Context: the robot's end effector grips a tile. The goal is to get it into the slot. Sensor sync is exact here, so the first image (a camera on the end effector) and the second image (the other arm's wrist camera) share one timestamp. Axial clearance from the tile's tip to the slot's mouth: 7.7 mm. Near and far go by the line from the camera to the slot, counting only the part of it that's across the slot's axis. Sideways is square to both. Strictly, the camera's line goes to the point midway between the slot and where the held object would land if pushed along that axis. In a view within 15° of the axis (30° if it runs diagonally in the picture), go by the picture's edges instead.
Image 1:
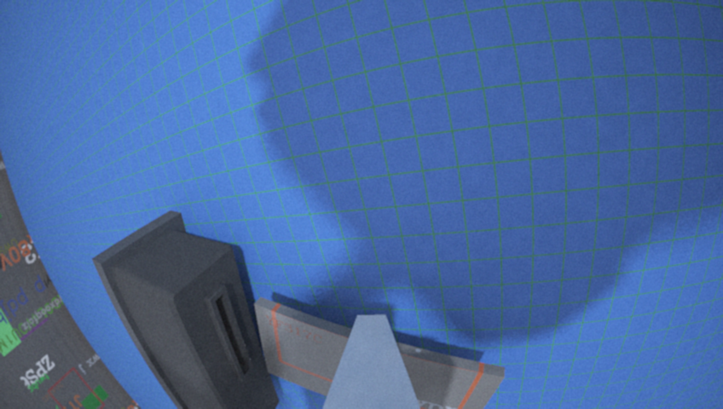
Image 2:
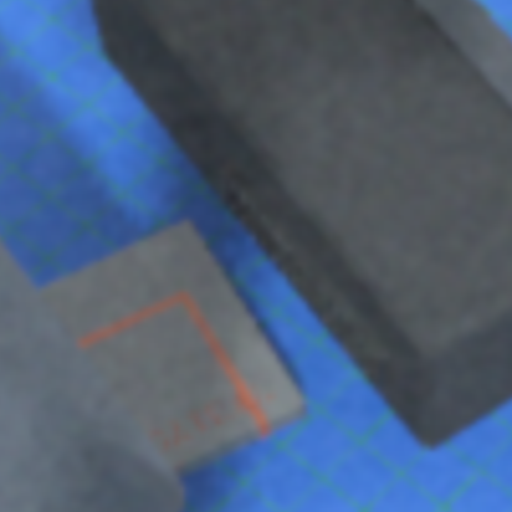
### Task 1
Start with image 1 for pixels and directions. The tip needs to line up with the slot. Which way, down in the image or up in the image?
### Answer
Down

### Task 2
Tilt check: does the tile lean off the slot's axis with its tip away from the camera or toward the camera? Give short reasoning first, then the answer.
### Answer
If it were straight, the tile would be seen about 61° from end-on
It's seen about 65° from end-on
Its back end leans 65 - 61 = 4° away from the camera, so its tip points toward the camera
Answer: Toward

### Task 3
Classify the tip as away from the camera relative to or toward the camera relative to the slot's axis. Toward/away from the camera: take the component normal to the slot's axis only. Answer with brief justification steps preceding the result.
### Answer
Image 1: tip at (263, 338), slot at (234, 338)
Image 2: tip at (247, 315), slot at (297, 276)
Let g be the gap along the axis, d the offset away from image 1's camera, and s the offset downward in image 1
s ≈ -3.8 mm
In image 1 it looks 9.2 mm out along the axis: 0.83 g + 0.56 d + 0.01 s = 9.2
In image 2 it looks 1.1 mm across the axis (down is positive): -0.45 d - 0.9 s = 1.1
Solving: g = 7.7 mm, d = 5.2 mm
Answer: Away

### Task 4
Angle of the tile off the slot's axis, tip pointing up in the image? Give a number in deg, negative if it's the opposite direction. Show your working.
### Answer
Tip at (263, 338)
50 mm back along its center line: (411, 389)
If it were straight, that would be at (414, 380)
The difference has a component of 9.5 px down in the image
At about 3.3 px/mm, that's 9.5 / 3.3 = 2.9 mm
Its back end leans asin(2.9 / 50) = 3° that way, so its tip points up in the image
Answer: 3
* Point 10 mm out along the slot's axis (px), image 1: (258, 348)
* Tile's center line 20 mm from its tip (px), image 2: (122, 375)
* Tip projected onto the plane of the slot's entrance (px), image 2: (292, 288)
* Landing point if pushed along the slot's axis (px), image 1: (245, 331)

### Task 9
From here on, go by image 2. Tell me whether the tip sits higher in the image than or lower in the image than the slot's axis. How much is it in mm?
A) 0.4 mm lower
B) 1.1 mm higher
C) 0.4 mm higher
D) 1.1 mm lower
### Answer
D
